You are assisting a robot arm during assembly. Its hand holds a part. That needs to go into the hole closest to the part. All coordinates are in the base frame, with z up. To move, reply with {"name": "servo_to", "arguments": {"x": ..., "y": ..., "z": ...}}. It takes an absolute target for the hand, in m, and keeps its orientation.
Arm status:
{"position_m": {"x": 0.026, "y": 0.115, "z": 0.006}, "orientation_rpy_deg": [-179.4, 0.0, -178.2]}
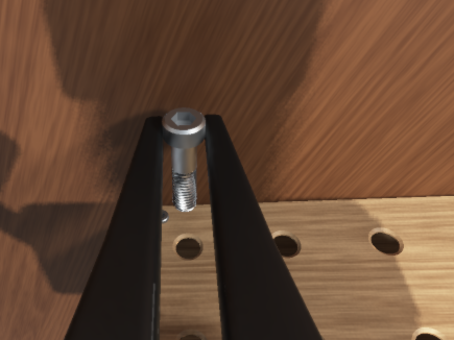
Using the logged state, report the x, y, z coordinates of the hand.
{"x": 0.026, "y": 0.115, "z": 0.006}
